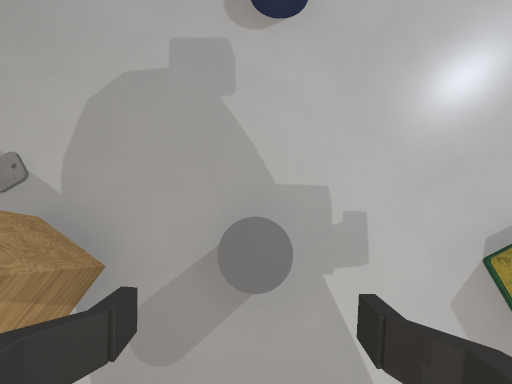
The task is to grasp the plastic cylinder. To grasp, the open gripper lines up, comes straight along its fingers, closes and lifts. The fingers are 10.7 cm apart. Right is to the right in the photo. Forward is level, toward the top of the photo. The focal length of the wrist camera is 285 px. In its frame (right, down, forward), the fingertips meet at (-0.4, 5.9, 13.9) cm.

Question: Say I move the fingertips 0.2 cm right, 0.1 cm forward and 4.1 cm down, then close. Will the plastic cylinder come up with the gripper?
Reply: No

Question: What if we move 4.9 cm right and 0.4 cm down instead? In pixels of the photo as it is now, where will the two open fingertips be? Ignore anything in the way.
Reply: (239, 307) and (450, 313)

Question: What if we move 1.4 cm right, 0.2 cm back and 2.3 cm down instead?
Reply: (177, 305) and (367, 311)
